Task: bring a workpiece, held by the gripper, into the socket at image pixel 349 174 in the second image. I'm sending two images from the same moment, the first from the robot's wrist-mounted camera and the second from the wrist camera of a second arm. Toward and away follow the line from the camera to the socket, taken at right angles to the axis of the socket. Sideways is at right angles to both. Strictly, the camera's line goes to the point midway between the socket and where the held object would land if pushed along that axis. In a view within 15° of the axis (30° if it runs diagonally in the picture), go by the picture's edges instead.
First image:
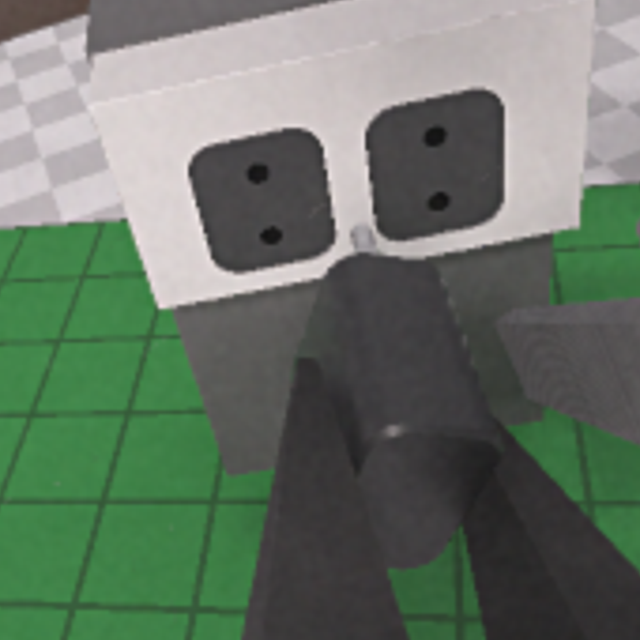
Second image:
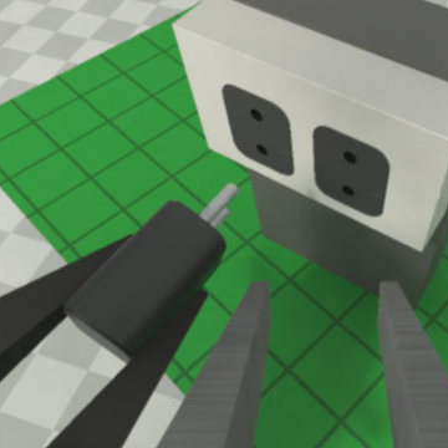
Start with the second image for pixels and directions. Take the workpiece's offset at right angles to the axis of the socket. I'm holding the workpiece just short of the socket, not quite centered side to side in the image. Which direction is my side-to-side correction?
Rightward.

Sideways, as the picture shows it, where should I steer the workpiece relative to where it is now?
Further right

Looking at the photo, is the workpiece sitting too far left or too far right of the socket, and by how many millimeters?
Too far left, 27 mm

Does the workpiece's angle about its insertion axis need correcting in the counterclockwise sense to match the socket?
Yes.
